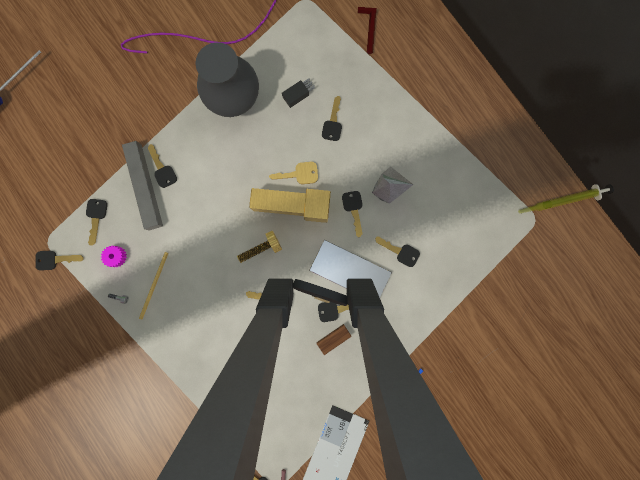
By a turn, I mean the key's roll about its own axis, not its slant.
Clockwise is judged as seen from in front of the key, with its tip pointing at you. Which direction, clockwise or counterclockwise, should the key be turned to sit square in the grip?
clockwise
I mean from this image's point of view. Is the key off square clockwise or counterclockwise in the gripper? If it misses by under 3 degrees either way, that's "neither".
clockwise
